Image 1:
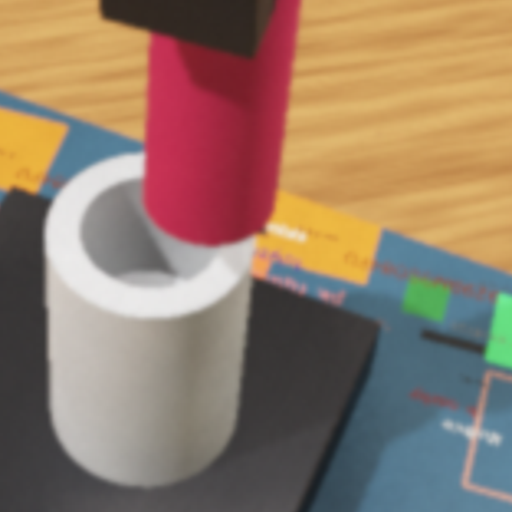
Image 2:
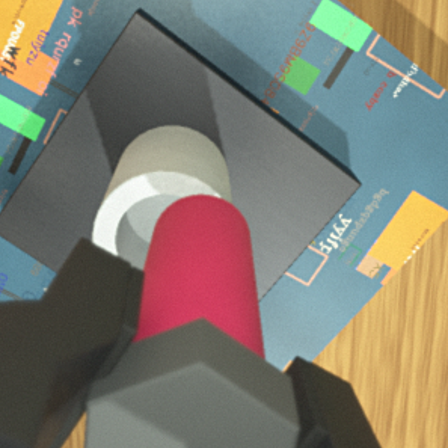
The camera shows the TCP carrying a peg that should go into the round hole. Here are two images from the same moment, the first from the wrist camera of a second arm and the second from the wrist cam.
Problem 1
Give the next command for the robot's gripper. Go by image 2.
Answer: Shift the peg 9.5 mm left and 8.7 mm away from the camera. Then guide it straight in.
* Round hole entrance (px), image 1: [150, 230]
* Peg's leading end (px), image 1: [209, 195]
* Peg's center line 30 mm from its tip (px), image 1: [219, 73]
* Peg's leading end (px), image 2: [201, 241]
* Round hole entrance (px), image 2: [164, 241]
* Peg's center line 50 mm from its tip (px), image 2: [194, 339]
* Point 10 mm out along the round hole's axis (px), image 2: [162, 255]
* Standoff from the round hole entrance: 20.2 mm
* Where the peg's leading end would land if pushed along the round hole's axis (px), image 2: [201, 214]
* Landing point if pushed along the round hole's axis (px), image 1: [204, 265]
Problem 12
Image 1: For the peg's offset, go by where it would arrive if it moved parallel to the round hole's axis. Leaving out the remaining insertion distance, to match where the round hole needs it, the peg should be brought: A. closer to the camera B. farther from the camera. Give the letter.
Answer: B
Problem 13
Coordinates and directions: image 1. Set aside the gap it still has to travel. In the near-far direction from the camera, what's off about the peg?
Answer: It's too near the camera.
